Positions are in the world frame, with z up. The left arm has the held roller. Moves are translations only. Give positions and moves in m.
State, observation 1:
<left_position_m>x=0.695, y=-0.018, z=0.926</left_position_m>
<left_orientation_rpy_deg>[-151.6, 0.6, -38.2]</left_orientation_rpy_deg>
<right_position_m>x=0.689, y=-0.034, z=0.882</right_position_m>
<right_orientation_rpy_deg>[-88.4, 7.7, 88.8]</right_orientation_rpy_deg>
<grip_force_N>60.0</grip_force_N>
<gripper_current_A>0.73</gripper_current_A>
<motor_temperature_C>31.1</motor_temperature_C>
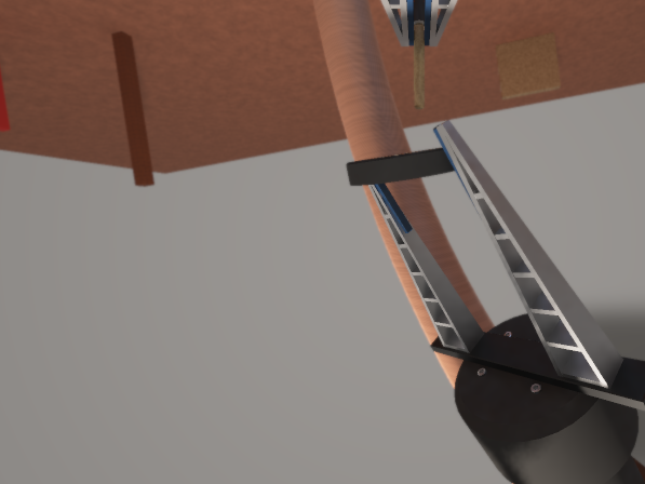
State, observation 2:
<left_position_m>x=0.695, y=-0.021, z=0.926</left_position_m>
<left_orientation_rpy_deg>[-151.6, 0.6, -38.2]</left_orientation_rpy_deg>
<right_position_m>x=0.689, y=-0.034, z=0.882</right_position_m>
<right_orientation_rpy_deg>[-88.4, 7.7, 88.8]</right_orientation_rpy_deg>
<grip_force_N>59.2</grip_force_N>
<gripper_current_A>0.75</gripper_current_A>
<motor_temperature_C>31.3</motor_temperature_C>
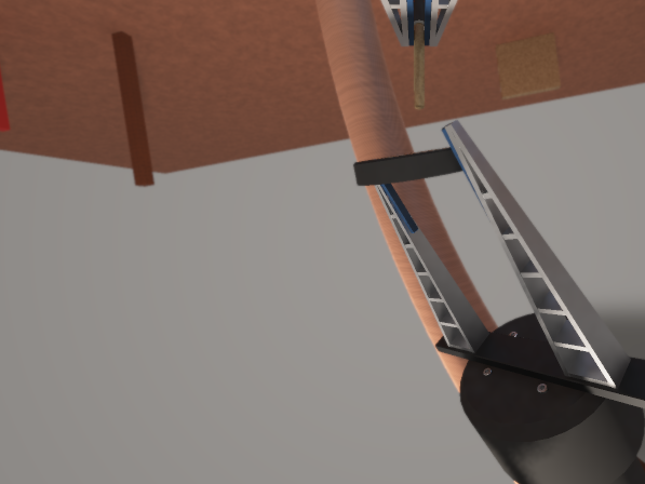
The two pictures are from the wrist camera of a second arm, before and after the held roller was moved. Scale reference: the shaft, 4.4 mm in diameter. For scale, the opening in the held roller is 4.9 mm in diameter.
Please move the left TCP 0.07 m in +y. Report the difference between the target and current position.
x=0.000, y=0.070, z=0.000
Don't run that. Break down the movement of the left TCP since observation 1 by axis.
x=0.000, y=-0.003, z=0.000
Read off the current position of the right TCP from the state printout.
x=0.689, y=-0.034, z=0.882
